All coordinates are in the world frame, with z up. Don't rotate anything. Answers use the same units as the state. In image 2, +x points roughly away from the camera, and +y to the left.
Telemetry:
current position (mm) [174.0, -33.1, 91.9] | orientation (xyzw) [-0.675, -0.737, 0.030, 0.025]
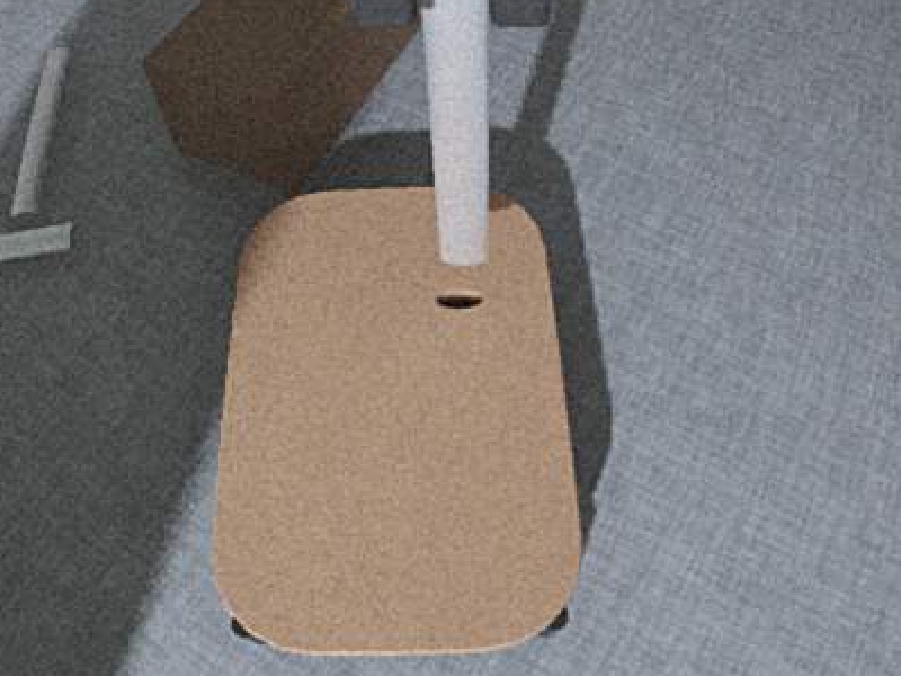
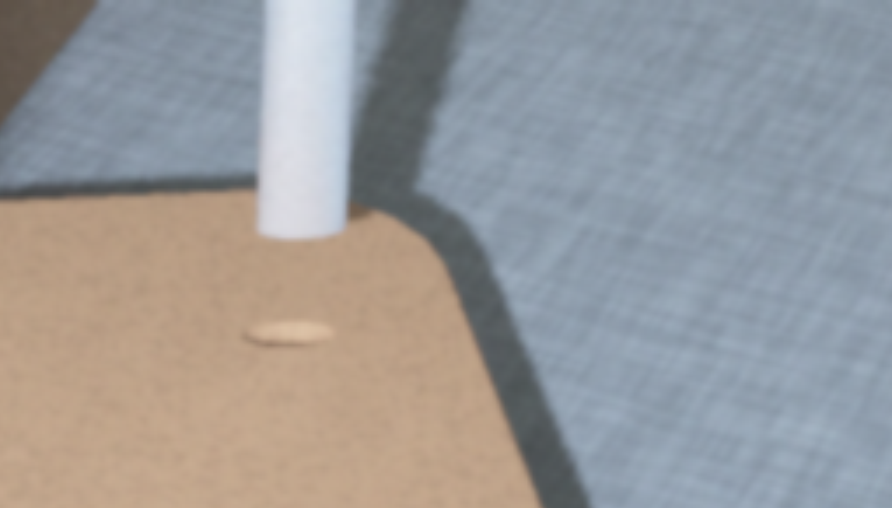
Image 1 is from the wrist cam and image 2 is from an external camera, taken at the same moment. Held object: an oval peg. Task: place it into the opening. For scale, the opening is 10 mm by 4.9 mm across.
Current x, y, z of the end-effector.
[174.0, -33.1, 91.9]
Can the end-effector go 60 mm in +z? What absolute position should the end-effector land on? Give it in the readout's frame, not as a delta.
[174.0, -33.1, 151.9]
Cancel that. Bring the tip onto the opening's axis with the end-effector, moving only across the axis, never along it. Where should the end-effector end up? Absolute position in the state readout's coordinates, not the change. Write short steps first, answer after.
Now at [174.0, -33.1, 91.9]
Move by [-3.3, 0.6, 0.0]
x: 174.0 - 3.3 = 170.7
y: -33.1 + 0.6 = -32.5
z: 91.9 + 0.0 = 91.9
Final answer: [170.7, -32.5, 91.9]
